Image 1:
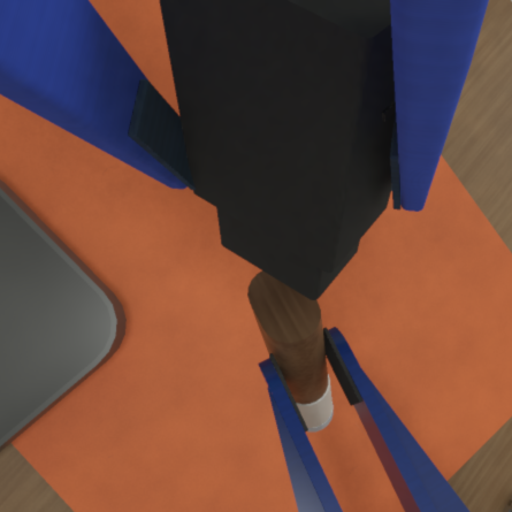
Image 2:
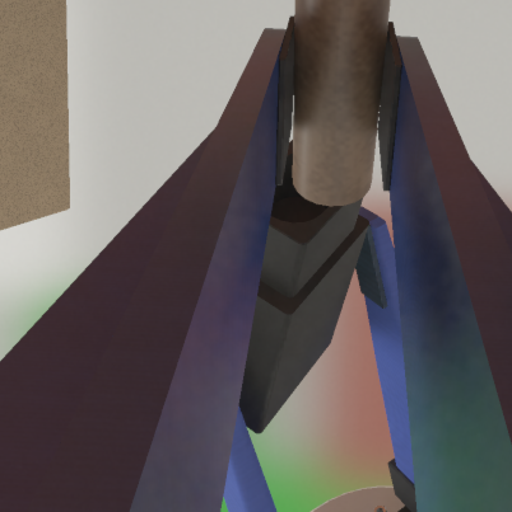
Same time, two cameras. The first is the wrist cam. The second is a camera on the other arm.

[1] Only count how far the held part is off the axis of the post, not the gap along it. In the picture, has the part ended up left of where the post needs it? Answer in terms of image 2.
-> Yes
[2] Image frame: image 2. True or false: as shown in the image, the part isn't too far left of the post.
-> False
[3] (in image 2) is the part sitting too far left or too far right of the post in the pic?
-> too far left
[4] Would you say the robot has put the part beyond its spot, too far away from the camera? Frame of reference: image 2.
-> Yes
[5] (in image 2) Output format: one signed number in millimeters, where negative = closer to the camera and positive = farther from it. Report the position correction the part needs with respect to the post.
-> -7.8
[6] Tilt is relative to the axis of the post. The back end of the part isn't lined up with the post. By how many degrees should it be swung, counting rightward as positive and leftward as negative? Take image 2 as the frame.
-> +8°
